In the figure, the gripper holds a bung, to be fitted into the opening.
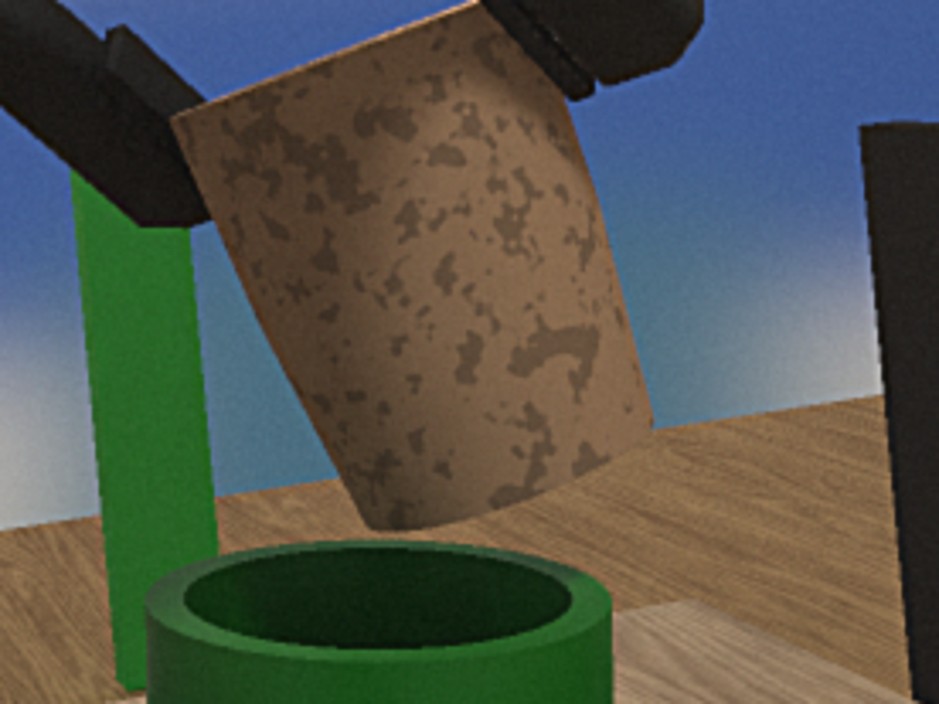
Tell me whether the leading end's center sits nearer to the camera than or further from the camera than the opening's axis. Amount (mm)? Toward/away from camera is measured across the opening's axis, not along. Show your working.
Leading end at [508, 469], opening at [376, 594]
Gap along the axis ≈ 6.5 mm
Pushed straight in, it lands at [510, 577]
Its miss has a component of 17.6 px further from the camera
Scale that way ≈ 4.41 px/mm
Offset = 17.6 / 4.41 = 4.0 mm
Final answer: 4.0 mm further
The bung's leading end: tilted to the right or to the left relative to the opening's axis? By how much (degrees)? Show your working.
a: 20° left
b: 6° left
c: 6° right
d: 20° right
Leading end at [508, 469]
20 mm back along its center line: [386, 154]
If it were straight, that would be at [501, 132]
The difference has a component of 115.7 px to the left
At about 16.91 px/mm, that's 115.7 / 16.91 = 6.8 mm
Its back end leans asin(6.8 / 20) = 20° that way, so its leading end points to the right
Final answer: d
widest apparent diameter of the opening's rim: 389 px
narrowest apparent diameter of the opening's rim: 102 px
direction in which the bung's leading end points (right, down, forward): [0.36, 0.93, -0.03]
